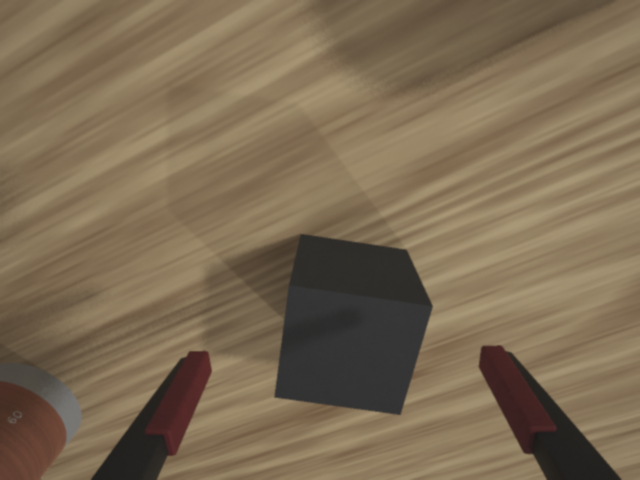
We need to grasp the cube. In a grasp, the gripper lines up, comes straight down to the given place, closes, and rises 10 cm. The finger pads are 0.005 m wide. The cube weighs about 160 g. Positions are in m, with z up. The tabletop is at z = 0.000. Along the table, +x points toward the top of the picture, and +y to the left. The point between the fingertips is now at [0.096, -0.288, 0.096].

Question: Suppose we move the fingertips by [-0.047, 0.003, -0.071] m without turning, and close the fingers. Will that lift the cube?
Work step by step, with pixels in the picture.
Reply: Open fingertips: [257, 343] and [408, 340]
Their height above the table: 0.025 m
Way in: clear.
The fingers overlap it by 0.031 m from their tips.
Width at the pads: 0.058 m
Once gripped, the pads press on it about 15° from head-on.
Weight: about 160 g
Center of mass: [346, 316], 0.018 m horizontally from the middle of where it's gripped
The pads can hold that.
Answer: Yes

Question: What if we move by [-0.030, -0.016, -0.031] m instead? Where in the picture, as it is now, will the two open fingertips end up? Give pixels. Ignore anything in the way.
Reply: [283, 372] and [481, 368]

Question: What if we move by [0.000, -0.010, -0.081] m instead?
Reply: [281, 251] and [440, 246]

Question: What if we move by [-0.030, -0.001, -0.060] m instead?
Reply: [258, 327] and [423, 323]

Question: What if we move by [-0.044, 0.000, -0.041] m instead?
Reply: [250, 380] and [427, 377]

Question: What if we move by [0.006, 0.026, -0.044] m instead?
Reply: [178, 273] and [372, 267]

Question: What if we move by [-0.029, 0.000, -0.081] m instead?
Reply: [264, 301] and [413, 298]
